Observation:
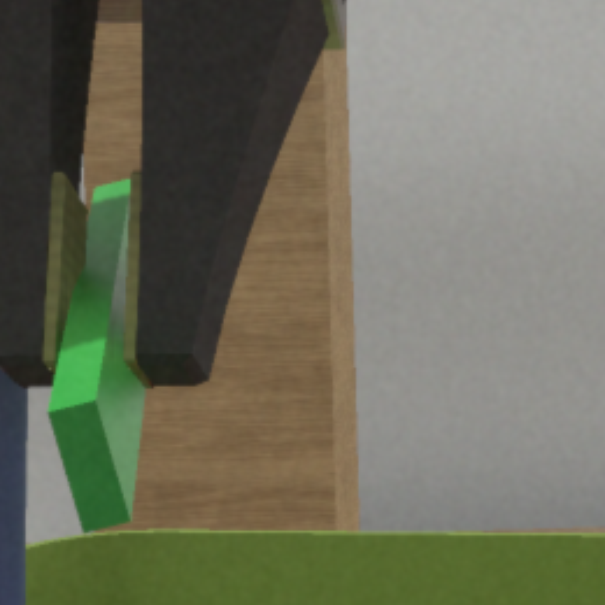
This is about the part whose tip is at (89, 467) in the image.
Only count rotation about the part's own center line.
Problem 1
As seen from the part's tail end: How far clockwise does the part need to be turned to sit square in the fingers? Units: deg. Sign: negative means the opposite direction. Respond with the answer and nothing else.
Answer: -12
